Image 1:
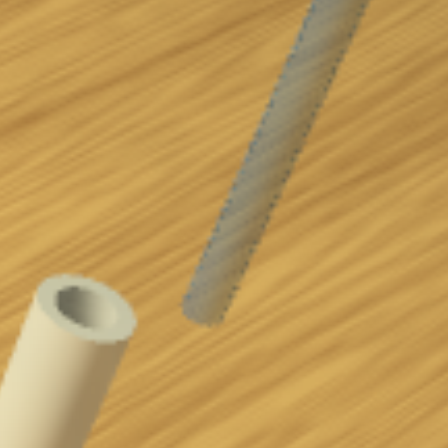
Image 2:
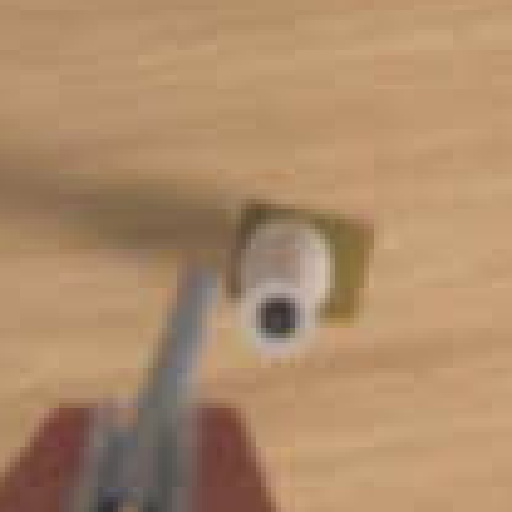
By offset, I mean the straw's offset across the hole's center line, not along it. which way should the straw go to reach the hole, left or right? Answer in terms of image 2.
right
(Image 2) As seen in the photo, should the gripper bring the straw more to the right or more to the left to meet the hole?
It should bring it more to the right.
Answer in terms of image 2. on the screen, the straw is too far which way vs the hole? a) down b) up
b
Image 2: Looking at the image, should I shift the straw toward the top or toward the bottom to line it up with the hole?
Shift it toward the bottom of the image.
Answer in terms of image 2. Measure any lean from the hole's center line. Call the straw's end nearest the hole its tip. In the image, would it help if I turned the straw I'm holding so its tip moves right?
Yes
